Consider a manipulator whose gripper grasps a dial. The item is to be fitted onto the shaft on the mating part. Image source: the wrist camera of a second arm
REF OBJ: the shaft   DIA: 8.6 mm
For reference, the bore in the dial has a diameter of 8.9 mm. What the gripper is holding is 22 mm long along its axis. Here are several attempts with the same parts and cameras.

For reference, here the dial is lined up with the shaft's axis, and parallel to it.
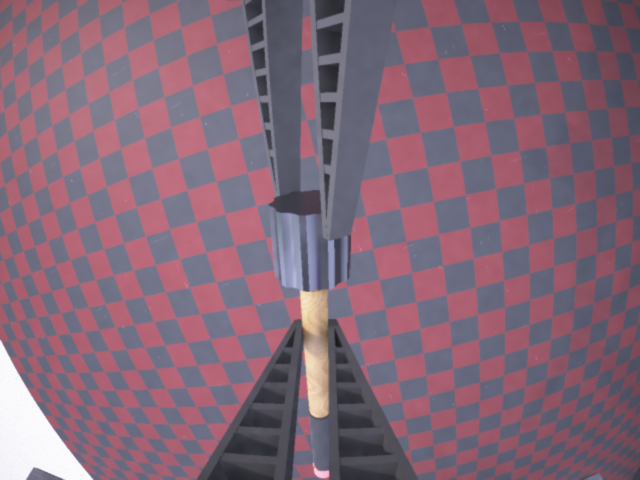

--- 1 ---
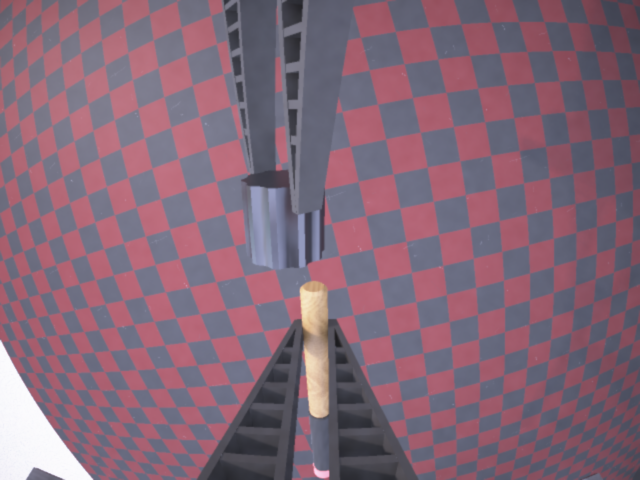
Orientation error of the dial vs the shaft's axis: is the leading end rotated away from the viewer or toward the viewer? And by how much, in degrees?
0.7° toward
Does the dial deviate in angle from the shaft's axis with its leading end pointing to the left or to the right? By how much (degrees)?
1.5° left
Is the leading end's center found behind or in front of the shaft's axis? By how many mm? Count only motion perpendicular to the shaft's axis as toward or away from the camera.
1.0 mm behind
